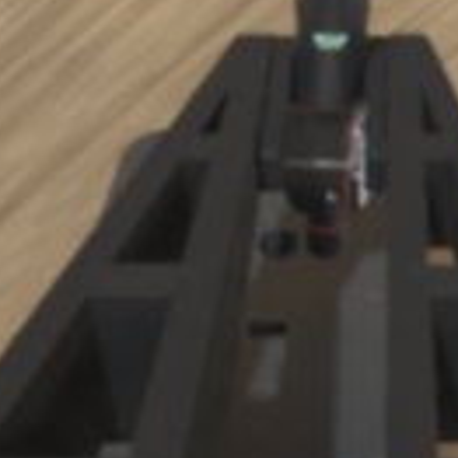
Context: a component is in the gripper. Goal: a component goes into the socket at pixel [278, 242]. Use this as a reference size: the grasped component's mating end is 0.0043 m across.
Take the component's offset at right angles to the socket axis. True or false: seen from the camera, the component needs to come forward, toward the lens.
False
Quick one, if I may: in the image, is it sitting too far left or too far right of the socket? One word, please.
right
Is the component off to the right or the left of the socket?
It's off to the right.
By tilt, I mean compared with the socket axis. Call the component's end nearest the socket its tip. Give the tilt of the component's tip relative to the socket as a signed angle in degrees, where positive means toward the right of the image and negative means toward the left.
-3°
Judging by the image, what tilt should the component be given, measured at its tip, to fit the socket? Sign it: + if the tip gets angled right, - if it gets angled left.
3°
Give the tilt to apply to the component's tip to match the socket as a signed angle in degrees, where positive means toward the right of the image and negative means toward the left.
+3°
